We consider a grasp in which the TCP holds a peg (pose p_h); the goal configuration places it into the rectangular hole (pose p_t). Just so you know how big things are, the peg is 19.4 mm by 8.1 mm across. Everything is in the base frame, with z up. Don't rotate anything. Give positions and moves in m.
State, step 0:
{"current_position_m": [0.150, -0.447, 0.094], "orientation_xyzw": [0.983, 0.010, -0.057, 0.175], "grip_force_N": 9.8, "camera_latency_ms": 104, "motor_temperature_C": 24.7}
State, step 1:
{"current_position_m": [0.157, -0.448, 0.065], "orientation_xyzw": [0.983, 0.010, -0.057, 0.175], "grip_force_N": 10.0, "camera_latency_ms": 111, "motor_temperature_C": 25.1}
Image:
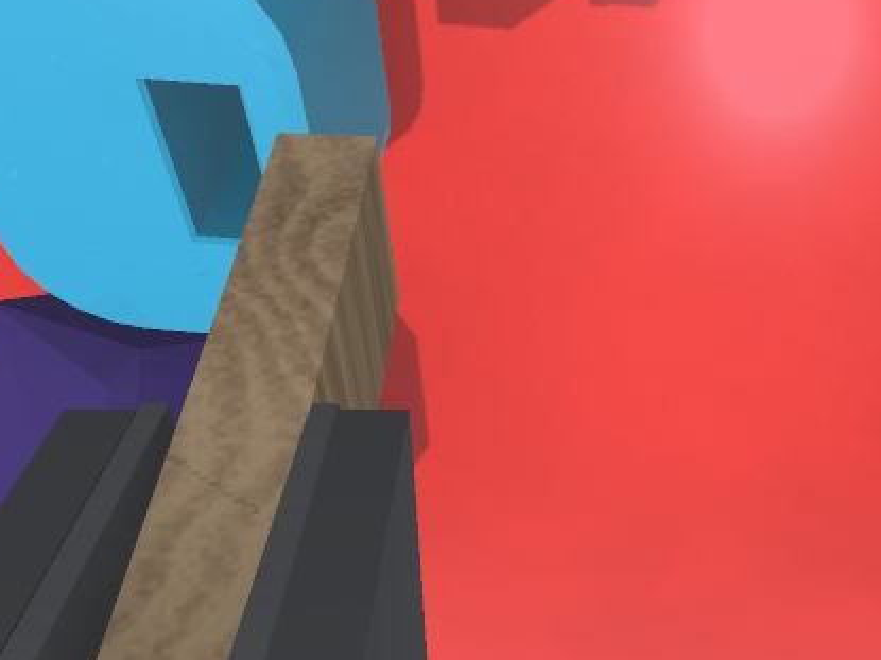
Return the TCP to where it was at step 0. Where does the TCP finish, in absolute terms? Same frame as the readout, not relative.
[0.150, -0.447, 0.094]
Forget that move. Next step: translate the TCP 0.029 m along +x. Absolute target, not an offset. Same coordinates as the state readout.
[0.186, -0.448, 0.065]
